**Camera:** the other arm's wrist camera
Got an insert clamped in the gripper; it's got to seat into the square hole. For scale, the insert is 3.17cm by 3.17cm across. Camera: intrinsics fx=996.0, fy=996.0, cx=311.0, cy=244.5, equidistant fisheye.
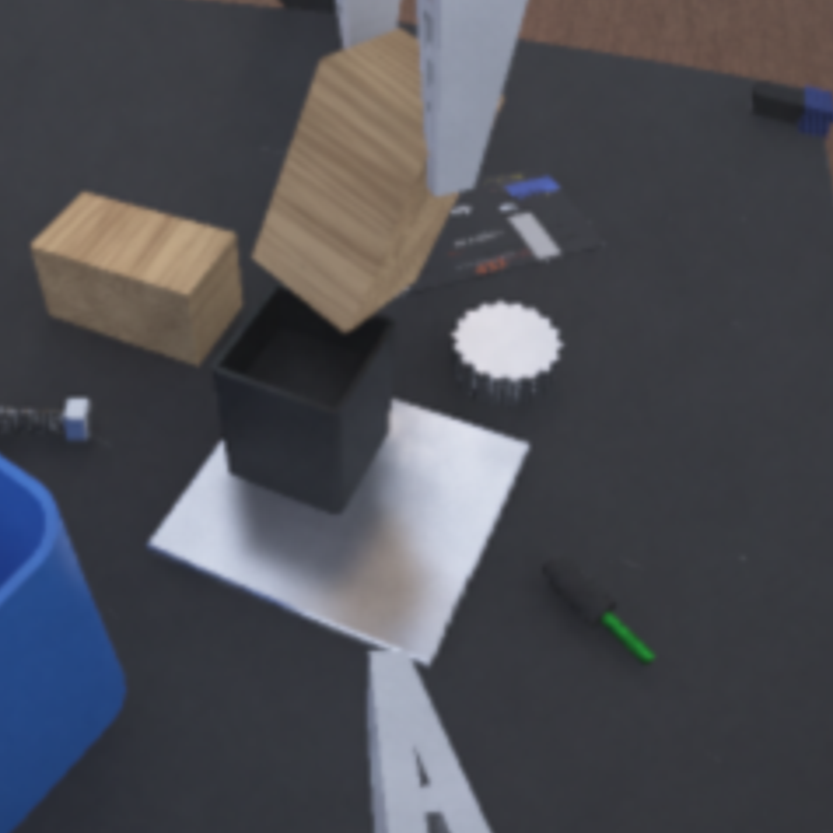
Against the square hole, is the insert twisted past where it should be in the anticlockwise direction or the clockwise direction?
clockwise
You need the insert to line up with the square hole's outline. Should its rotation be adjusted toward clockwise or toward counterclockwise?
It should be adjusted toward counterclockwise.
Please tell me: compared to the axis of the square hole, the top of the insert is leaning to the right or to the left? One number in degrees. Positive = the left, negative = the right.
-18
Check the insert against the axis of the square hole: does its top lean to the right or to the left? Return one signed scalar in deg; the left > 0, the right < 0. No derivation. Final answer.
-18
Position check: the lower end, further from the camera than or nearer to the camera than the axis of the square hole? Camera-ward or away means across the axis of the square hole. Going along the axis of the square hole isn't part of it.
further
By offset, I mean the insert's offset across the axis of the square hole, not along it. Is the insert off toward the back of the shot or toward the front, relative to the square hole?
Toward the back
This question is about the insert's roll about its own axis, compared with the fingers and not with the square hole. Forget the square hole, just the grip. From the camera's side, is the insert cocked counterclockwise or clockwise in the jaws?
counterclockwise
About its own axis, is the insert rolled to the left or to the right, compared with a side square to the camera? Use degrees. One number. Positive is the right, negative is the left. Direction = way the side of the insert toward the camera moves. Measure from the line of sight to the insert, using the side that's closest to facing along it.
-23
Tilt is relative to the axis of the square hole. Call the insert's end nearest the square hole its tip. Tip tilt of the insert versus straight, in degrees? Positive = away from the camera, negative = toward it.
+2°
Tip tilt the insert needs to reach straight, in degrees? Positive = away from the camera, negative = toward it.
-2°
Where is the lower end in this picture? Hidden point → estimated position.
[335, 269]
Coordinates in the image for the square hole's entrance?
[305, 343]
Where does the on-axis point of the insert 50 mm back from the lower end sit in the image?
[400, 117]
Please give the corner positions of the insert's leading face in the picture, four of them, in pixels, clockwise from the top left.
[252, 257], [326, 212], [415, 280], [346, 333]
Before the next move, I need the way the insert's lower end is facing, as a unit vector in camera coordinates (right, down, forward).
[-0.28, 0.72, 0.64]
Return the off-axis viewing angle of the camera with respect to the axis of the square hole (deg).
44°
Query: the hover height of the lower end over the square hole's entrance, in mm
15.5 mm
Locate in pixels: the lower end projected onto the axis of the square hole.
[303, 300]
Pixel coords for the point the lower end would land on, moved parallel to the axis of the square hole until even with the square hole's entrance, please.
[336, 312]
